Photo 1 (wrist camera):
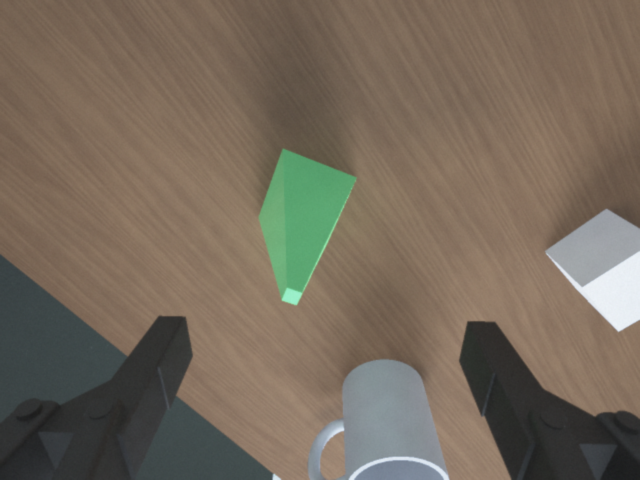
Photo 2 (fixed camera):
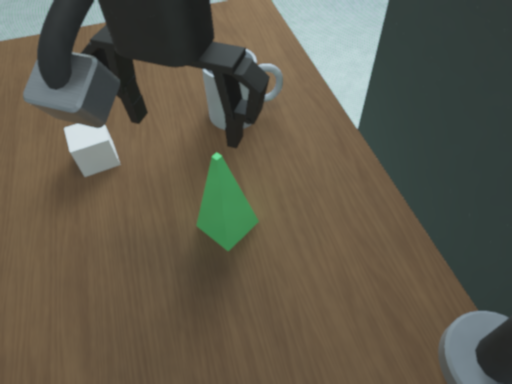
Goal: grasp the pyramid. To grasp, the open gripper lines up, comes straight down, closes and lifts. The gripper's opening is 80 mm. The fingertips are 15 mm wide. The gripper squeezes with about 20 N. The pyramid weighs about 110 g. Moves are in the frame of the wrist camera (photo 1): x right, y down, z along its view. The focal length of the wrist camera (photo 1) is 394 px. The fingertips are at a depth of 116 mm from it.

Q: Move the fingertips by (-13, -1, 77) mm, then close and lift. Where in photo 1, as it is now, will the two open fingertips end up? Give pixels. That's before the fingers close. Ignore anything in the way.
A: (214, 296) and (377, 299)

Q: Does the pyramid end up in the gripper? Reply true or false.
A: false

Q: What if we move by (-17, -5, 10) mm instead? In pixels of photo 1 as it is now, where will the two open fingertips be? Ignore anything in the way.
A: (146, 314) and (397, 318)

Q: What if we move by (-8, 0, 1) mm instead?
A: (164, 335) and (435, 340)

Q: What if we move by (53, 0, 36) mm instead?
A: (357, 313) and (566, 317)

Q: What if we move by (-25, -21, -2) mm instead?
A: (102, 265) and (378, 269)

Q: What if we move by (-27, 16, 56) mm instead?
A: (169, 341) and (352, 344)

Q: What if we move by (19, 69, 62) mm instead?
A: (276, 454) and (454, 458)

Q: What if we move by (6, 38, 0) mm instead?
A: (208, 465) and (481, 472)

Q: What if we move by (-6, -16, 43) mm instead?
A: (209, 271) and (408, 274)
